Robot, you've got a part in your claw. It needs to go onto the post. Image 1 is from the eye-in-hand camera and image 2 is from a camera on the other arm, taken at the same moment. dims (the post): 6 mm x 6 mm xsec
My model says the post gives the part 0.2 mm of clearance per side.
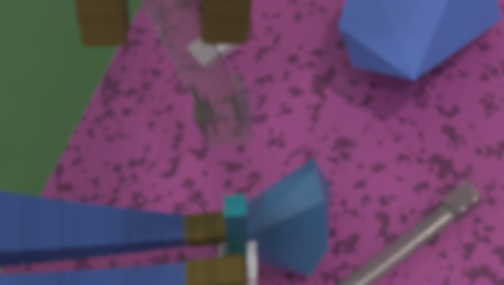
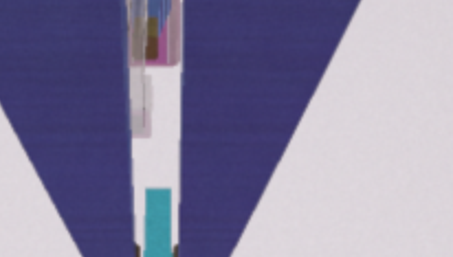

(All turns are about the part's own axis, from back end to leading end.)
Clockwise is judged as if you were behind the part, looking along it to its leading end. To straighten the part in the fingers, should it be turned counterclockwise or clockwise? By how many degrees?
0 deg
